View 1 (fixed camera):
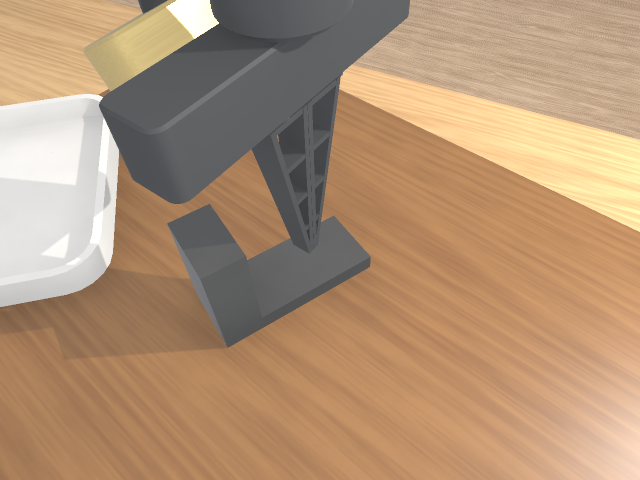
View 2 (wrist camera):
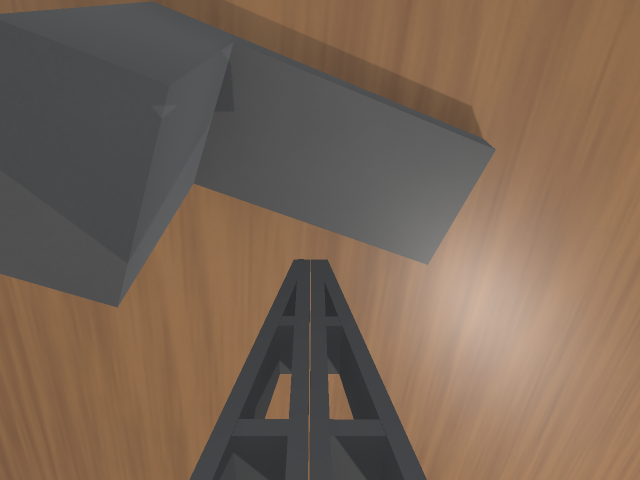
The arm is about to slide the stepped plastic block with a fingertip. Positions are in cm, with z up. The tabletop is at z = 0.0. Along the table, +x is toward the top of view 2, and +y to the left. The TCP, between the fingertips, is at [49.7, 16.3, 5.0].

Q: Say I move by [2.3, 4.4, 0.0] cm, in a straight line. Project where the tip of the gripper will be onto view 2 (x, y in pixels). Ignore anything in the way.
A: [95, 187]

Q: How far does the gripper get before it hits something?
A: About 2.7 cm
